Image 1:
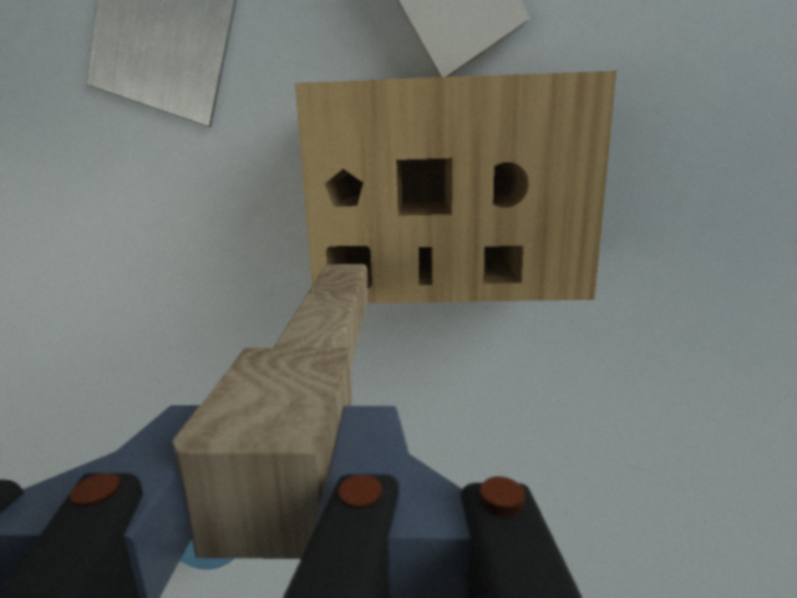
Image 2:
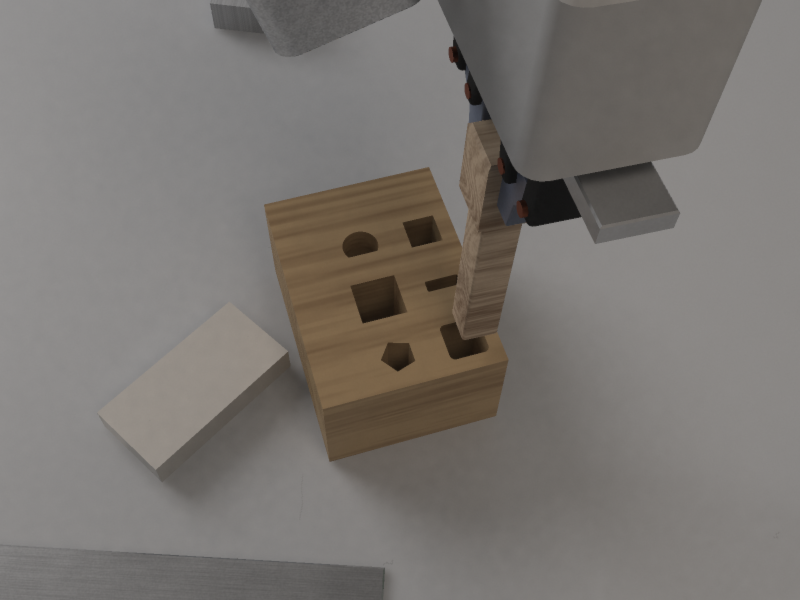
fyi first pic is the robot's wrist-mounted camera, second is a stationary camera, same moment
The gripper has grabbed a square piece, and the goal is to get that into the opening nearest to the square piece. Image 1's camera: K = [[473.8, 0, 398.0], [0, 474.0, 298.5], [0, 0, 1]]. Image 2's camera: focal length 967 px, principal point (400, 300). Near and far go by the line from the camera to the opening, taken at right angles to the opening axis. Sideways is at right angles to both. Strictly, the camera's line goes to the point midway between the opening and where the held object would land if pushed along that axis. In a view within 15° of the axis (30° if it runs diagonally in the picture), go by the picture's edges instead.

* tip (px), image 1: (345, 285)
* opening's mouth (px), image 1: (349, 267)
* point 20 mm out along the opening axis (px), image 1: (339, 283)
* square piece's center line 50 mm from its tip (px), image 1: (316, 356)
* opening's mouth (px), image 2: (464, 338)
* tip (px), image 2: (474, 321)
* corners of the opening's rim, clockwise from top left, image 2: (438, 326), (476, 316), (490, 350), (451, 360)
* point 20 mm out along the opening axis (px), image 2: (468, 309)
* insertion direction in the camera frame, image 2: [-0.01, 0.53, 0.85]
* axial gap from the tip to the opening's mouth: 10.2 mm
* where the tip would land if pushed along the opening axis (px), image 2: (472, 335)
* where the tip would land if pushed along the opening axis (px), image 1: (350, 277)
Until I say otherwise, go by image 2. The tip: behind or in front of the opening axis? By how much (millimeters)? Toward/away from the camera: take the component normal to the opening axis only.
behind, 1.6 mm
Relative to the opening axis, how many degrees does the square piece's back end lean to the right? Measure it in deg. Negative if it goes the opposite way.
1
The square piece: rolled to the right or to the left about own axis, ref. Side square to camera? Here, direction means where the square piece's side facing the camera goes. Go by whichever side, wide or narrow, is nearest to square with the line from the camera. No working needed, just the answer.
right
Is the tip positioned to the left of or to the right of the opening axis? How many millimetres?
right, 2.8 mm
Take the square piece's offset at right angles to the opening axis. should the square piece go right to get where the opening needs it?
no
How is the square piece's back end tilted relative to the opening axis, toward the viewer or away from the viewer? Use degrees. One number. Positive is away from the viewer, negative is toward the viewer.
2
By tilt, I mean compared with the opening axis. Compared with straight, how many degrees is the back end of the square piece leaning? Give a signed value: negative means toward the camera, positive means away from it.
+2°
